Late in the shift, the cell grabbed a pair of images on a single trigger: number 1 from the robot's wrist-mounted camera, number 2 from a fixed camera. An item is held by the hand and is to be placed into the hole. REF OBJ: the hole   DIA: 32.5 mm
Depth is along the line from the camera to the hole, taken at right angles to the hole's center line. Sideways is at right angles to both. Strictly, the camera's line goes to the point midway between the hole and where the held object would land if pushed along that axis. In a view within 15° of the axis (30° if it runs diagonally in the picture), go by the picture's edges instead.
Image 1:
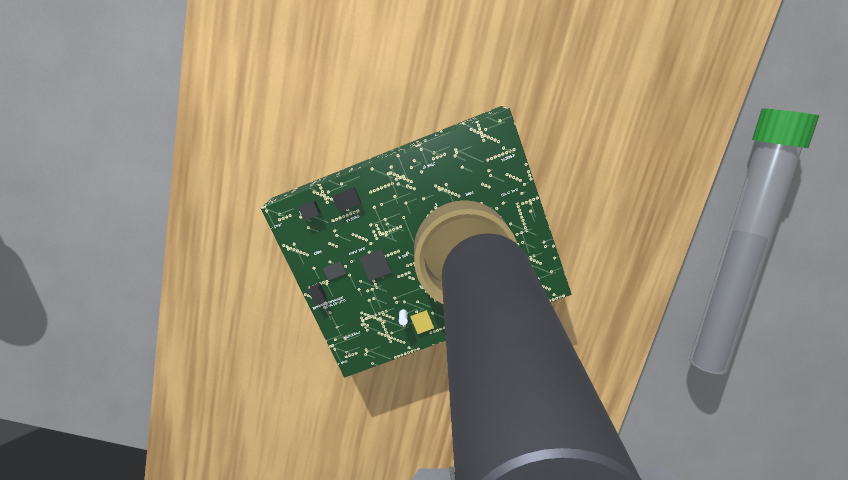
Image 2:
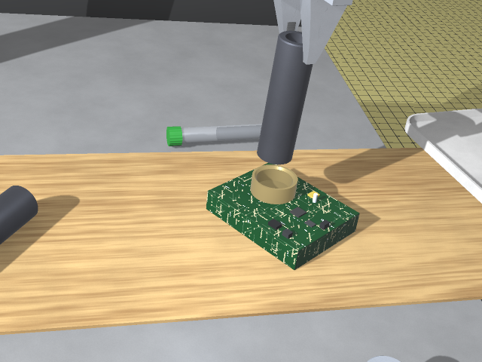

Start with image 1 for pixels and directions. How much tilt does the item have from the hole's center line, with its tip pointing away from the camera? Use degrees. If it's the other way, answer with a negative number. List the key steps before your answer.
Tip at (486, 275)
50 mm back along its center line: (506, 349)
If it were straight, that would be at (513, 343)
The difference has a component of 3.7 px further from the camera
At about 3.46 px/mm, that's 3.7 / 3.46 = 1.1 mm
Its tail end leans asin(1.1 / 50) = 1° that way, so its tip points nearer to the camera
So: -1
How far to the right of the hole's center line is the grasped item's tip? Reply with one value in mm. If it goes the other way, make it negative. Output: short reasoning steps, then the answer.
Tip at (486, 275), hole at (466, 260)
Gap along the axis ≈ 20.2 mm
Pushed straight in, it lands at (478, 257)
Its miss has a component of 12.1 px to the right
Scale that way ≈ 2.61 px/mm
Offset = 12.1 / 2.61 = 4.6 mm
So: 4.6
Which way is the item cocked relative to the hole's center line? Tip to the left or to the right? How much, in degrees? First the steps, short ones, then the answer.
Tip at (486, 275)
50 mm back along its center line: (506, 349)
If it were straight, that would be at (513, 343)
The difference has a component of 8.8 px to the left
At about 3.89 px/mm, that's 8.8 / 3.89 = 2.3 mm
Its tail end leans asin(2.3 / 50) = 3° that way, so its tip points to the right
So: Right, 3°
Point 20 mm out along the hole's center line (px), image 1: (473, 278)
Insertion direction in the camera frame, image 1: [-0.02, -0.29, 0.96]
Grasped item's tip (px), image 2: (274, 154)
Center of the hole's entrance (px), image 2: (275, 176)
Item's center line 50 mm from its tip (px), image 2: (284, 103)
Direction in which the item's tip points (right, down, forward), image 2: [-0.14, 0.82, 0.56]
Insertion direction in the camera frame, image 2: [-0.09, 0.83, 0.55]
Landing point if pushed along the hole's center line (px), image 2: (271, 174)
